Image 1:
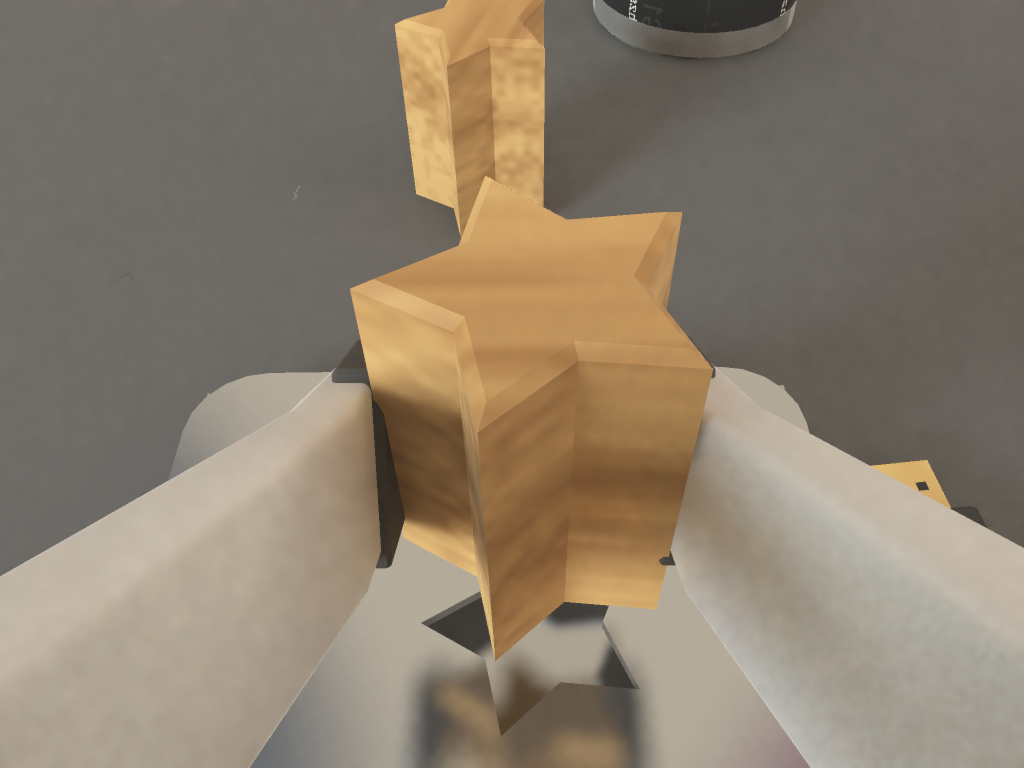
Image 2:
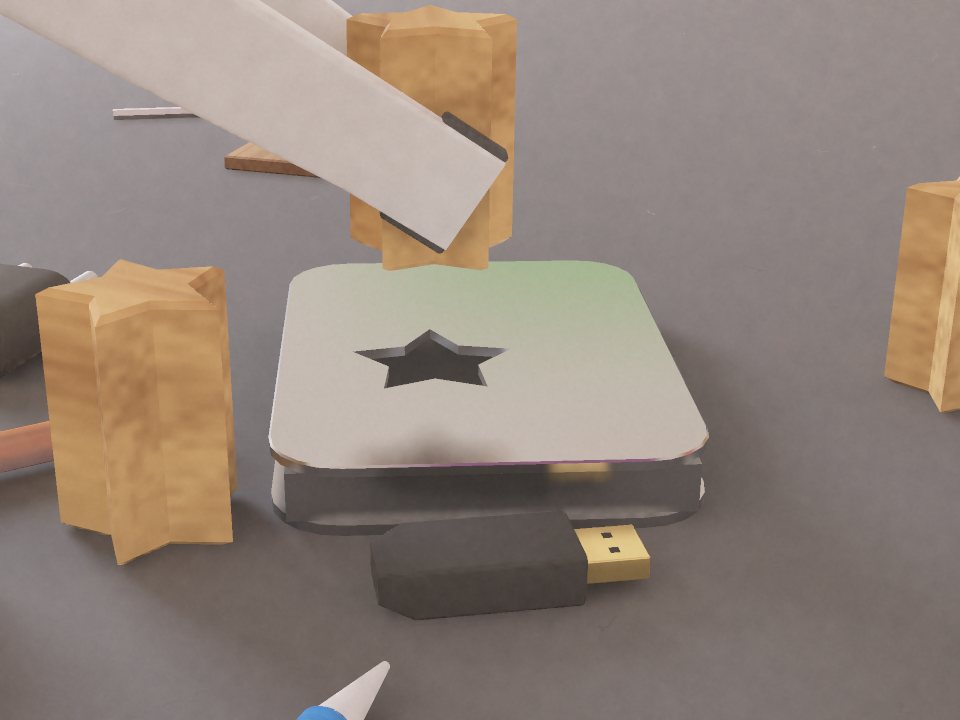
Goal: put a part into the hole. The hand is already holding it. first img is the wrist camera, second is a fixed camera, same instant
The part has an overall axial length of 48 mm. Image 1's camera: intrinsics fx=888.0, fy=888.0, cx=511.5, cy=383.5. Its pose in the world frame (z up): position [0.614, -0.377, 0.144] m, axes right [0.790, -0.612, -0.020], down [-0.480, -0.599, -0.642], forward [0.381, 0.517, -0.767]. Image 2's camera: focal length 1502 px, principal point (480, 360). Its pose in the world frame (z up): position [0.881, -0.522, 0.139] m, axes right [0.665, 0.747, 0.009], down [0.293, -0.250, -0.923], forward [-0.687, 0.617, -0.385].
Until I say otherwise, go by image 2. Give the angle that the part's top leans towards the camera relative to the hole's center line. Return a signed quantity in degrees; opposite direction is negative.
0
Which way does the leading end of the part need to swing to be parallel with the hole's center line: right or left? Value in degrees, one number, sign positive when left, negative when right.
0
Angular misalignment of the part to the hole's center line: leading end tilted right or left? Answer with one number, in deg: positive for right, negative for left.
0
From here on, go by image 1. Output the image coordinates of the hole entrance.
(538, 621)
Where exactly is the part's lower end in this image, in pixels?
(538, 541)
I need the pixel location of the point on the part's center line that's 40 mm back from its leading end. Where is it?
(540, 337)
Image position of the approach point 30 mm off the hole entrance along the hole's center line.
(538, 521)
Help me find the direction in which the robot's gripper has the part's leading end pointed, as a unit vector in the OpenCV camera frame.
[0.02, 0.65, 0.76]
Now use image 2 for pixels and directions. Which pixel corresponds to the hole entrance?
(433, 360)
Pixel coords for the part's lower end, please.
(432, 250)
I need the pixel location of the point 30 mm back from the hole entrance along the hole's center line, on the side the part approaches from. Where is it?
(432, 226)
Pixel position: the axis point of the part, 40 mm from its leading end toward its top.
(433, 59)
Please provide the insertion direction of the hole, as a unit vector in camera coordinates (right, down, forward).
[-0.01, 0.92, 0.38]
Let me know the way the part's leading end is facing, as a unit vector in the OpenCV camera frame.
[-0.01, 0.92, 0.39]
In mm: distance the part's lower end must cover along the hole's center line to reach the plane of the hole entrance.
25 mm
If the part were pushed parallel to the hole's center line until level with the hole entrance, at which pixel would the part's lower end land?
(433, 360)
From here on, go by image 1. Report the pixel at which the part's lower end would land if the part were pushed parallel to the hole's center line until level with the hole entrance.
(537, 621)
